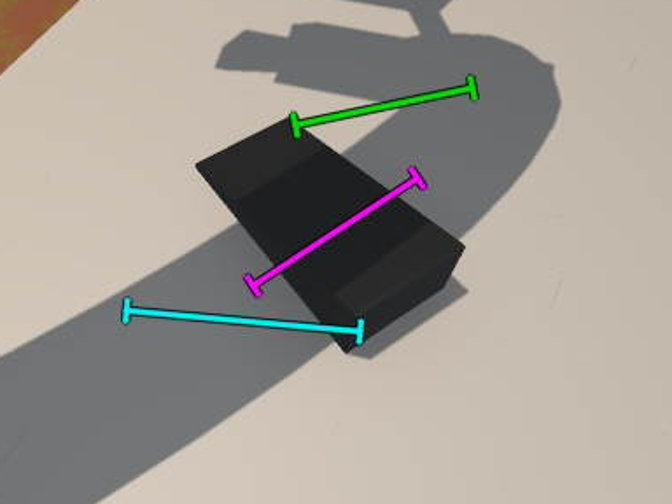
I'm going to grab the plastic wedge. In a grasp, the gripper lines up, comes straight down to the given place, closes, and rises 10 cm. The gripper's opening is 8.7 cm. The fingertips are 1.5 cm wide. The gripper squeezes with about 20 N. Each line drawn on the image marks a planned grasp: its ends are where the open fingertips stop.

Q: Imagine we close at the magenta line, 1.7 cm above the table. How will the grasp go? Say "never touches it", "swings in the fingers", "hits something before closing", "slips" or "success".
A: success
